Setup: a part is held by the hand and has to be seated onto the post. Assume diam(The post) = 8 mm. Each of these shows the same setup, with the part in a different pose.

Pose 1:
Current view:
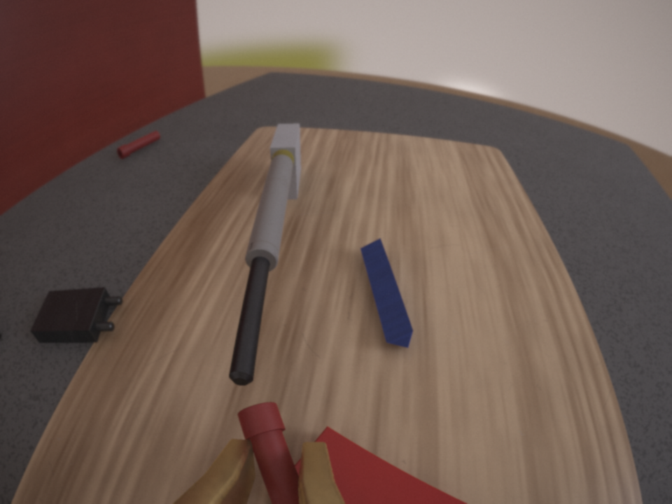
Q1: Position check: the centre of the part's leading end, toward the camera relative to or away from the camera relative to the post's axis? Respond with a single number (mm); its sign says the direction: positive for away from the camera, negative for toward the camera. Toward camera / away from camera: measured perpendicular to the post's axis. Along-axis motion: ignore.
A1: 3.9
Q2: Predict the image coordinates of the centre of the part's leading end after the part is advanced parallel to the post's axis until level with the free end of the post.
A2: (258, 390)

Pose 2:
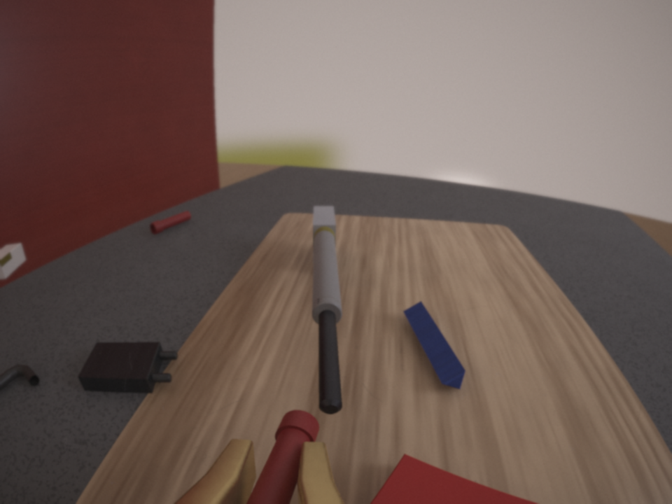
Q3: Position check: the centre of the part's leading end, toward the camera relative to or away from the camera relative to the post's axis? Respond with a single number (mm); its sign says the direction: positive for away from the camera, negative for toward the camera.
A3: 5.7
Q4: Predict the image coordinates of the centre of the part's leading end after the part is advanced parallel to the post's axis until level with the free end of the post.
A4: (300, 420)

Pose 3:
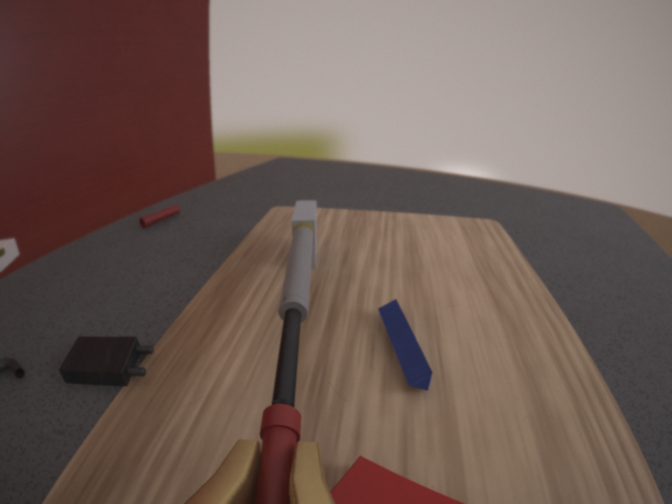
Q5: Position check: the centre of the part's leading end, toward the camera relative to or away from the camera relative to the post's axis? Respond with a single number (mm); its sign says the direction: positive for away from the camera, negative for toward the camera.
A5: 0.0
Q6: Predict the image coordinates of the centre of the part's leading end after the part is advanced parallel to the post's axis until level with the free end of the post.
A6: (282, 409)

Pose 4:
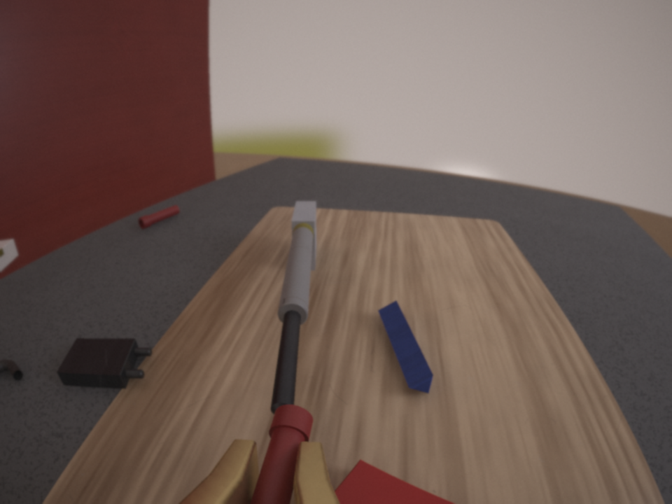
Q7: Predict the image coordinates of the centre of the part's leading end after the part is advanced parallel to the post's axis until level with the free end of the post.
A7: (294, 414)

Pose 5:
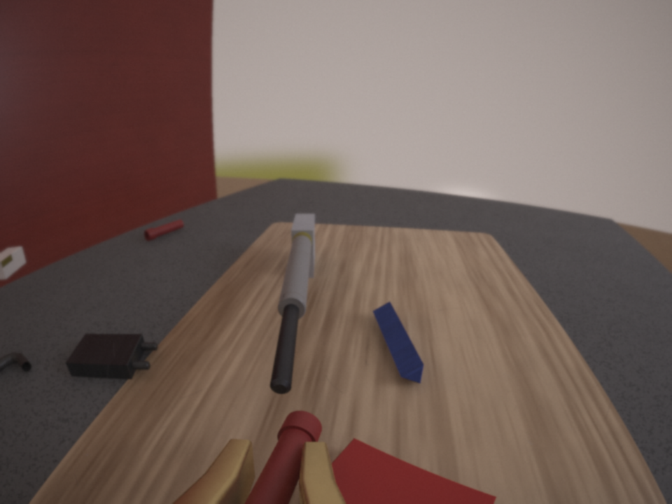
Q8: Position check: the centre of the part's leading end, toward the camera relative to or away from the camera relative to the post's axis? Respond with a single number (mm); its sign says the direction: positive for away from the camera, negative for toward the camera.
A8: 3.6
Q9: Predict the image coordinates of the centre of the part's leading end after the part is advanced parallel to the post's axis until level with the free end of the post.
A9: (304, 398)

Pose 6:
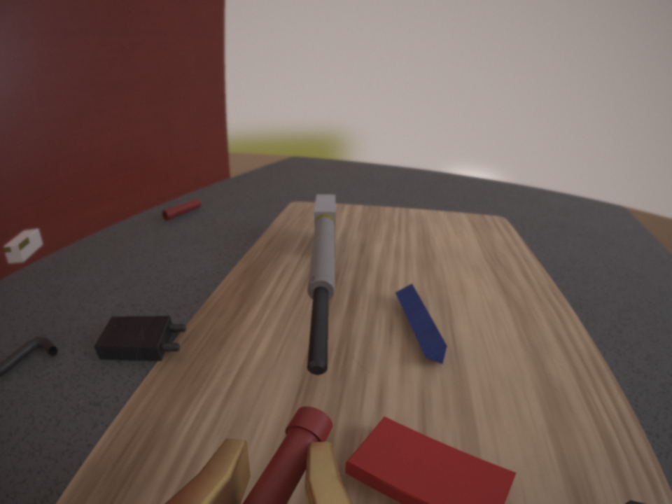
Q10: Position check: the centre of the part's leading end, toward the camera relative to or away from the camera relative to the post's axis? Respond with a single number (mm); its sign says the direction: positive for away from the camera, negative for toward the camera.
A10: 0.0
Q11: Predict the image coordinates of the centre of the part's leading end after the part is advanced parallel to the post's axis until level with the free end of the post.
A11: (317, 370)

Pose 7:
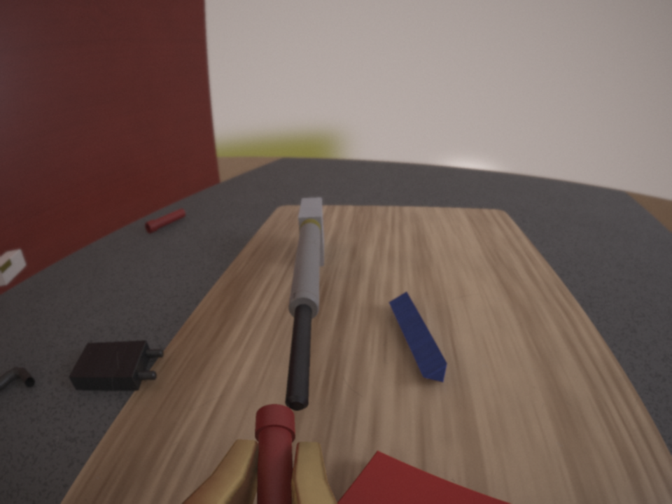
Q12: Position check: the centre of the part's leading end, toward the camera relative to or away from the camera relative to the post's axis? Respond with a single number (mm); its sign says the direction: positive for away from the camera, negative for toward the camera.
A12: 3.7
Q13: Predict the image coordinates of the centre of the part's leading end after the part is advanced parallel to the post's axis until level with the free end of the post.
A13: (275, 410)

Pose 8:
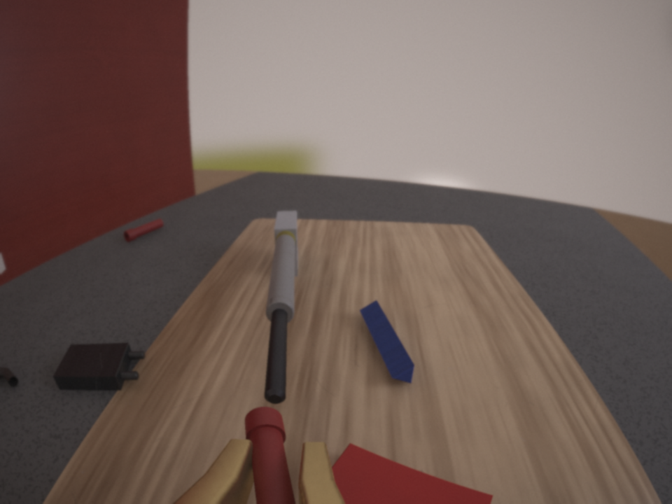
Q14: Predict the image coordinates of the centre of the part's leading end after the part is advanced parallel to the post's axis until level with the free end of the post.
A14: (265, 399)
